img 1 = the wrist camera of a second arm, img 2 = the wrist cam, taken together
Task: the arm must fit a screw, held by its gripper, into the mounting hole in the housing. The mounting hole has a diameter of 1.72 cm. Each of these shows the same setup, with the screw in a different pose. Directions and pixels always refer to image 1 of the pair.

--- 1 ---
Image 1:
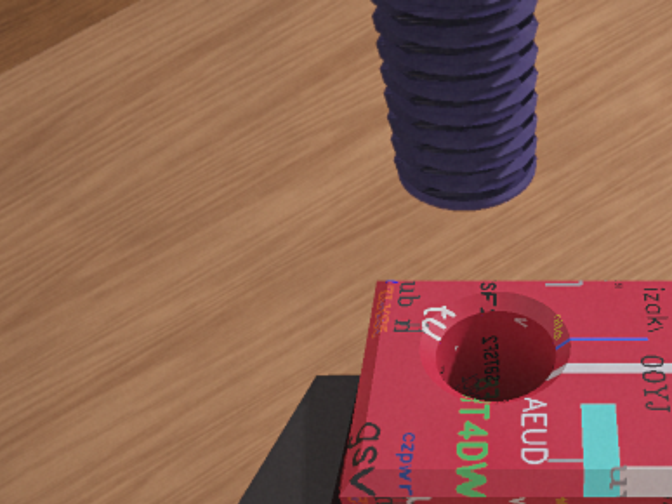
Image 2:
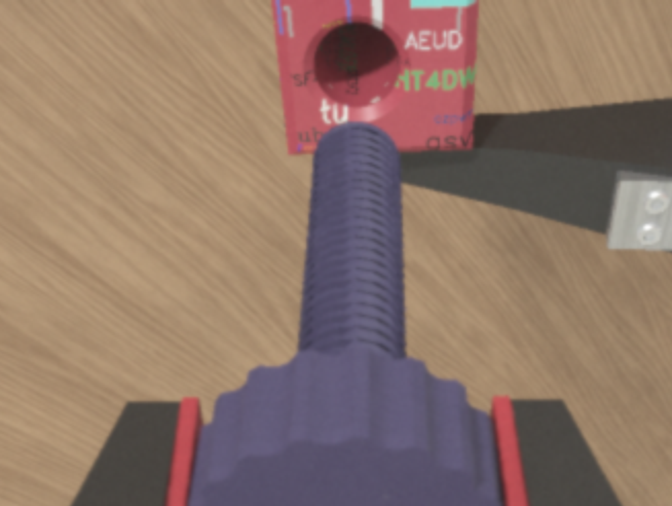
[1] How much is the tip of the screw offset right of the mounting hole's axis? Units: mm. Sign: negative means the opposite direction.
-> -2
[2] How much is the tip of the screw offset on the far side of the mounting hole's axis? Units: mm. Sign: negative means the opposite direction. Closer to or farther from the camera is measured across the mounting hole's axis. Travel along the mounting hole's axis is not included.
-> 0
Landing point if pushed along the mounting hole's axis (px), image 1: (480, 343)

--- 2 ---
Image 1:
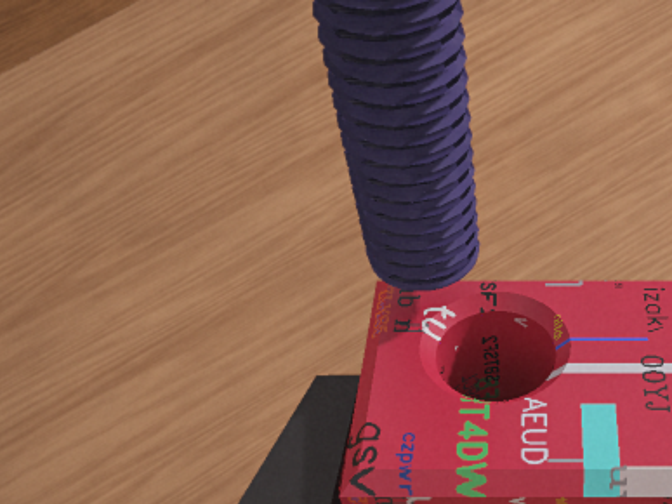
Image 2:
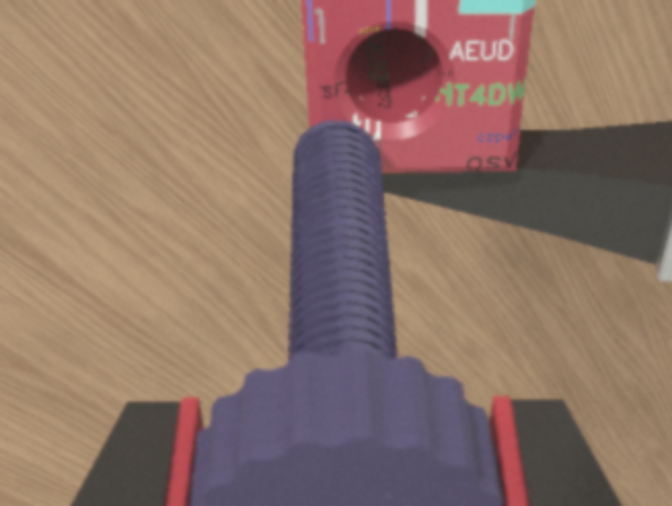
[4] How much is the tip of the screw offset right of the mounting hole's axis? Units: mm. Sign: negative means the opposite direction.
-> -9
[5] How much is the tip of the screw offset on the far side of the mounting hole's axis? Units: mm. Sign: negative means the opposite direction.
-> +12
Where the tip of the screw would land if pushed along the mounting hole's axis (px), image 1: (429, 292)

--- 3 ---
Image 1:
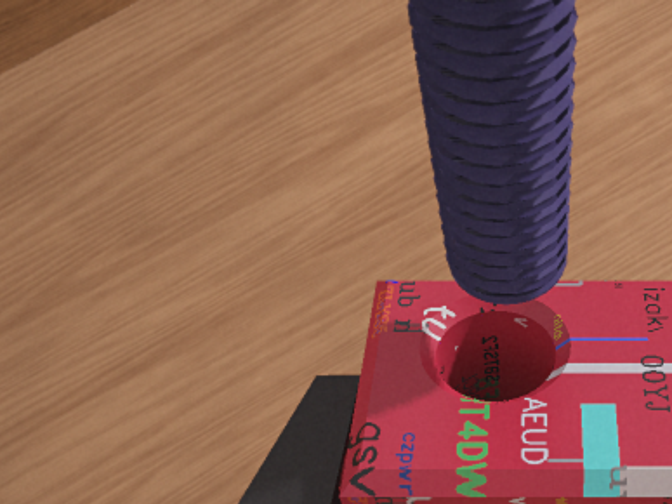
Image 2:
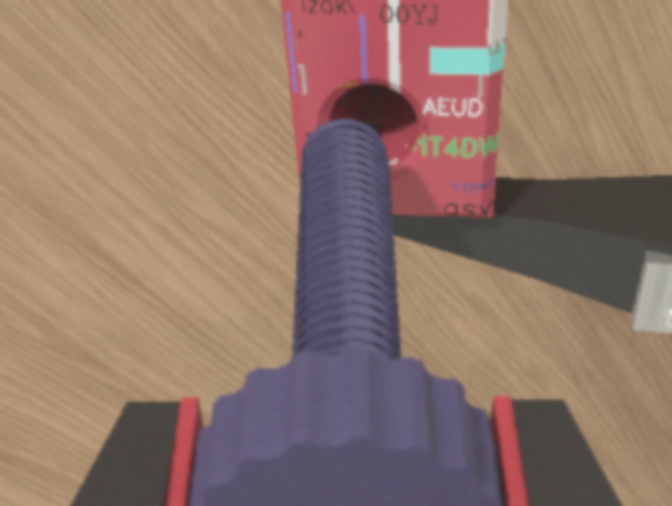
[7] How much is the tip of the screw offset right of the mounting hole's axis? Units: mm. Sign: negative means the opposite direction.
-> +2
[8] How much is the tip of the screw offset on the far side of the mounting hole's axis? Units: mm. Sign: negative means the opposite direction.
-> +3
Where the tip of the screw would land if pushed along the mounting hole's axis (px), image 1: (510, 326)
